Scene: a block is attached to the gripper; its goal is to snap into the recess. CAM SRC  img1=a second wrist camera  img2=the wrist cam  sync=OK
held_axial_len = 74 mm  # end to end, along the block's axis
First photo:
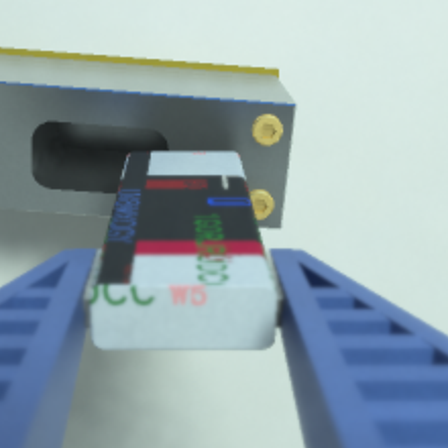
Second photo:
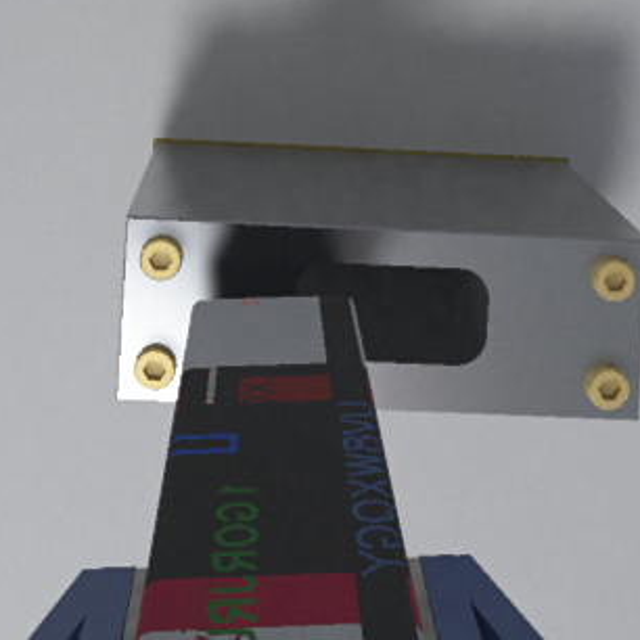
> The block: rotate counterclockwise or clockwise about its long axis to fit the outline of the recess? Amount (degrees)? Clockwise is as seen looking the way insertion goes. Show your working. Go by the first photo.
Across its tip, its midline runs from (126, 172) to (239, 172)
Matched to the recess, that would run from (126, 168) to (239, 176)
So it's rolled about 4° counterclockwise
Answer: clockwise, 4 degrees

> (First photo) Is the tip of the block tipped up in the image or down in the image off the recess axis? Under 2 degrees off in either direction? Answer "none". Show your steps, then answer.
Tip at (183, 172)
50 mm back along its center line: (183, 254)
If it were straight, that would be at (183, 254)
The difference has a component of 0.8 px up in the image
At about 6.4 px/mm, that's 0.8 / 6.4 = 0.1 mm
Its back end leans asin(0.1 / 50) = 0° that way
Answer: none

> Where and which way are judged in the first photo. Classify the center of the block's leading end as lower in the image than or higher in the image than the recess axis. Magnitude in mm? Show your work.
Tip at (183, 172), recess at (99, 159)
Gap along the axis ≈ 6.4 mm
Pushed straight in, it lands at (183, 165)
Its miss has a component of 5.9 px down in the image
Scale that way ≈ 4.73 px/mm
Offset = 5.9 / 4.73 = 1.2 mm
Answer: lower, 1.2 mm

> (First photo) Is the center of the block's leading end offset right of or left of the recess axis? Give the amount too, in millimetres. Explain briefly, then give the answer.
Tip at (183, 172), recess at (99, 159)
Gap along the axis ≈ 6.4 mm
Pushed straight in, it lands at (183, 165)
Its miss has a component of 83.5 px right
Scale that way ≈ 4.81 px/mm
Offset = 83.5 / 4.81 = 17.4 mm
Answer: right, 17.4 mm
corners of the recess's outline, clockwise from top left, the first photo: (31, 119), (170, 130), (165, 197), (30, 187)
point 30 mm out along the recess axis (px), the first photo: (84, 198)
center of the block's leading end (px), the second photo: (273, 328)
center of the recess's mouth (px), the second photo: (391, 314)
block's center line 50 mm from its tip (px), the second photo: (277, 569)
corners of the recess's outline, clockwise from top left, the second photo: (297, 260), (490, 269), (485, 367), (292, 358)
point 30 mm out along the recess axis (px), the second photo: (423, 422)
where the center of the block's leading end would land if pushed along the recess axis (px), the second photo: (272, 309)

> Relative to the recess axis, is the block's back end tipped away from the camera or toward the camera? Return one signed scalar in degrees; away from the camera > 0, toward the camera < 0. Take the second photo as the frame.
0
